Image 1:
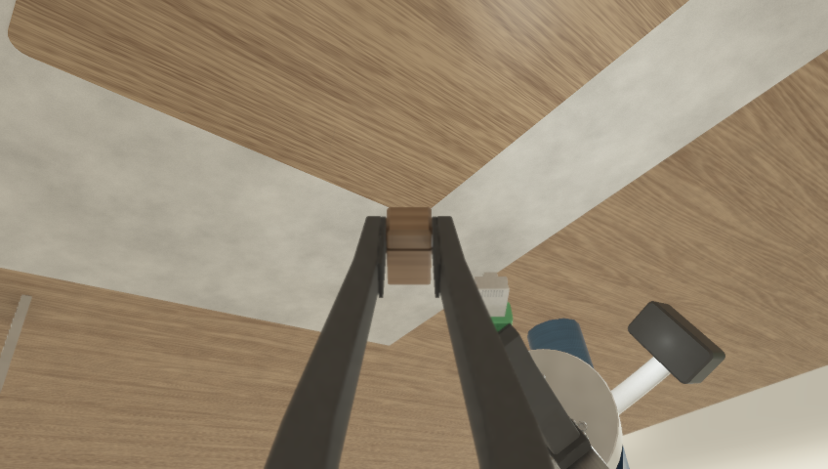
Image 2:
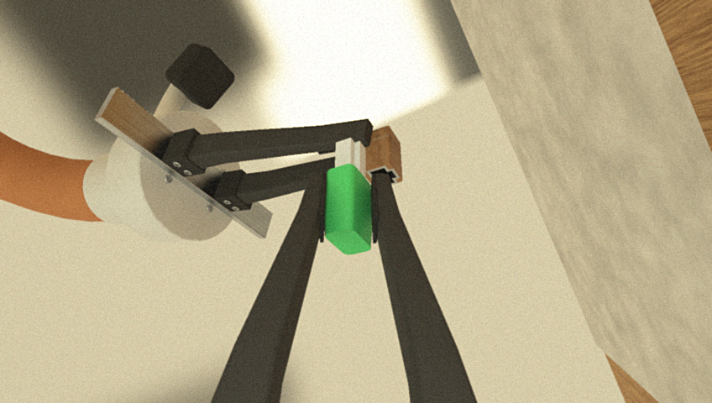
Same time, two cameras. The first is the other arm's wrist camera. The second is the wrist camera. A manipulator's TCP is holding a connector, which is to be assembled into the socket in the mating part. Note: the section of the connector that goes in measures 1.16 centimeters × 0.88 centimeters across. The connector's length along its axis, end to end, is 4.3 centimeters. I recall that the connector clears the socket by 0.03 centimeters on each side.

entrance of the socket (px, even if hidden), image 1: (409, 270)
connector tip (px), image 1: (491, 282)
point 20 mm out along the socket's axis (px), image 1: (409, 308)
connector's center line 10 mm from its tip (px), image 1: (489, 301)
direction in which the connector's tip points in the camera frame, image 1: [0.00, -0.76, -0.65]
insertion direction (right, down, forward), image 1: [0.00, -0.76, -0.65]
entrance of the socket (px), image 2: (382, 177)
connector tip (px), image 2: (350, 148)
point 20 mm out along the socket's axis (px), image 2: (383, 214)
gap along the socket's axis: 5.2 mm
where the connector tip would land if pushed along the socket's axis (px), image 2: (350, 138)
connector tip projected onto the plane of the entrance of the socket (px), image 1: (493, 272)

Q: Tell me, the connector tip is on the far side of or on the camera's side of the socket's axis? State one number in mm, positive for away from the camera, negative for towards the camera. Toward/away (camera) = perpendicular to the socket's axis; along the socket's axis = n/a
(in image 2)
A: -26.4
